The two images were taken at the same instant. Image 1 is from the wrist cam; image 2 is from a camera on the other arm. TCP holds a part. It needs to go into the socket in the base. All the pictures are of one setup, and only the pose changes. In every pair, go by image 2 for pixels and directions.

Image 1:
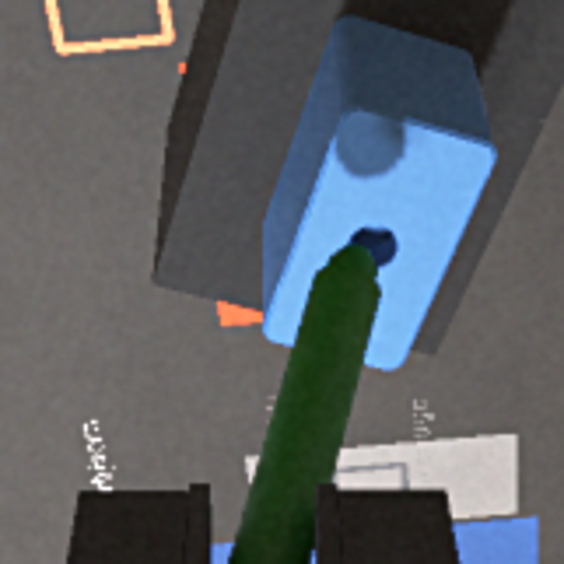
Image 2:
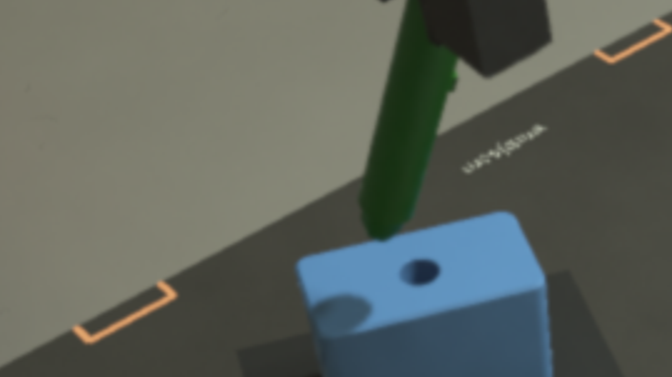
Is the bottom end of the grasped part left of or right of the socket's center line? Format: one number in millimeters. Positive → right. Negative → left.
-5

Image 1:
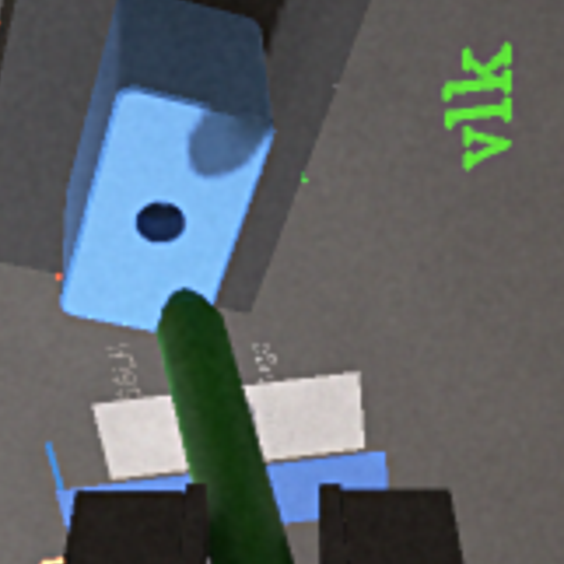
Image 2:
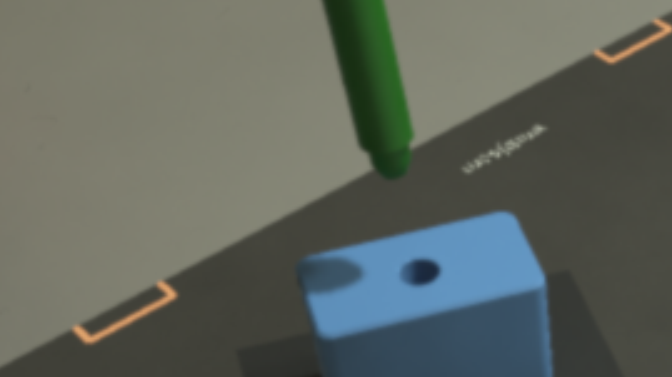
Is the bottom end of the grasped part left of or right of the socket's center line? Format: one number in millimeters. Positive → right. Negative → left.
-1

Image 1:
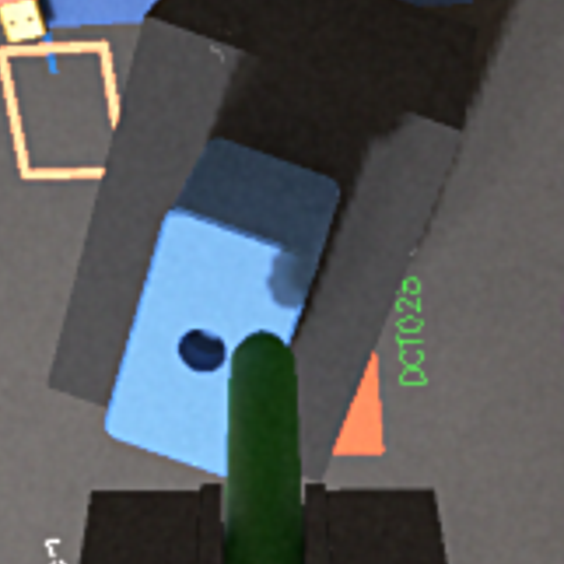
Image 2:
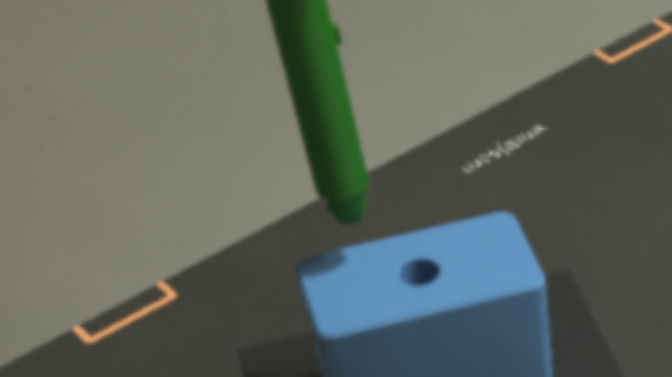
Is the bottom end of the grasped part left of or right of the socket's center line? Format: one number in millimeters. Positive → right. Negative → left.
-10

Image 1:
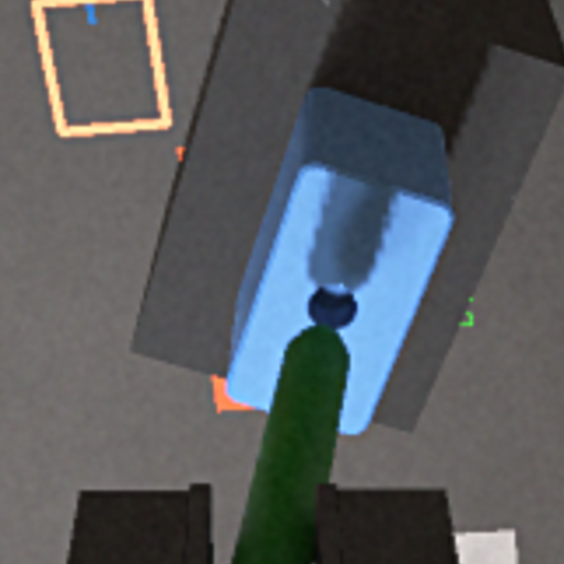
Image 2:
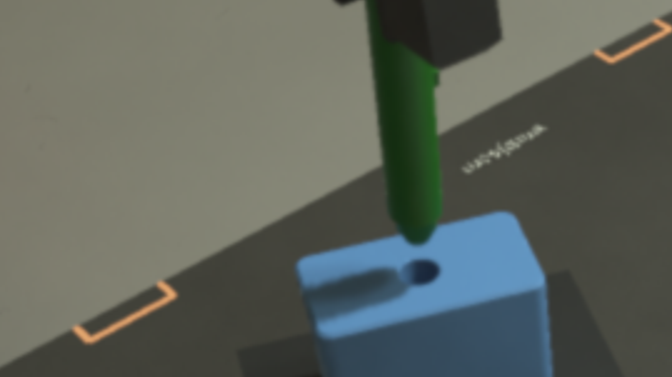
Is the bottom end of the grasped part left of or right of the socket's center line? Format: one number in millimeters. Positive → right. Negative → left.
1

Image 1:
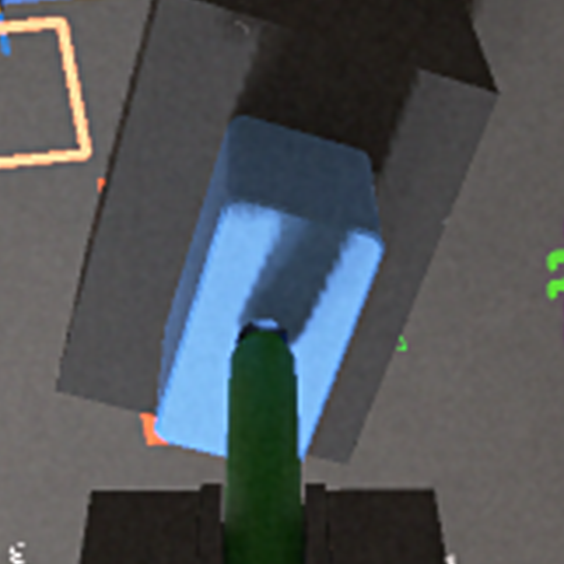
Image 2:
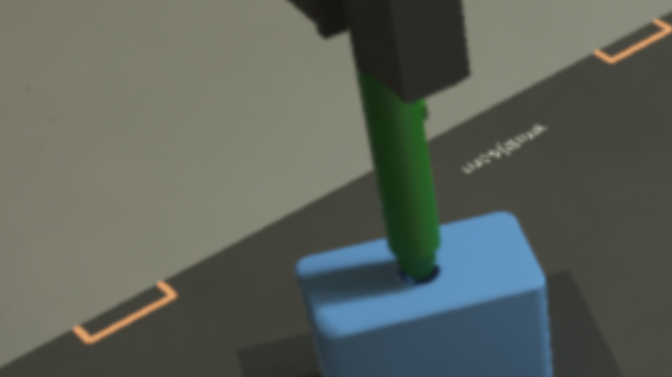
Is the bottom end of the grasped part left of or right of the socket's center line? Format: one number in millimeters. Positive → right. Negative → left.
0

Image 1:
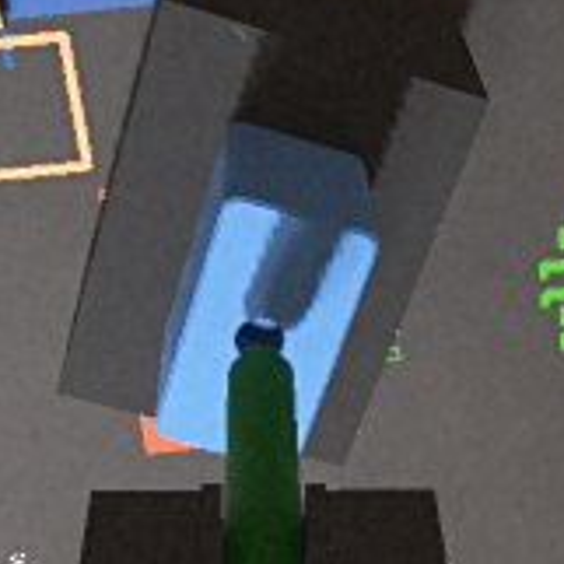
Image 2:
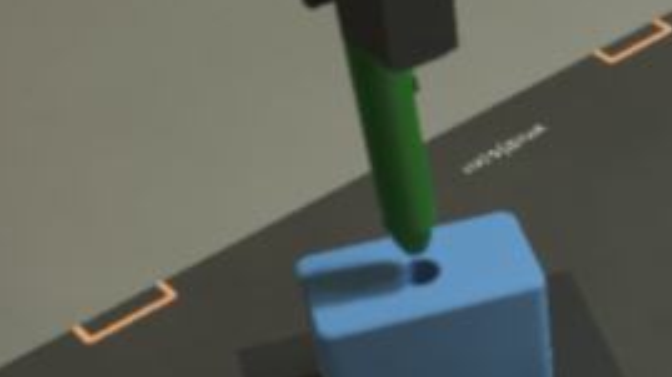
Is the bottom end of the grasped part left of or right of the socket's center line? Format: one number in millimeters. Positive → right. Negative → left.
0
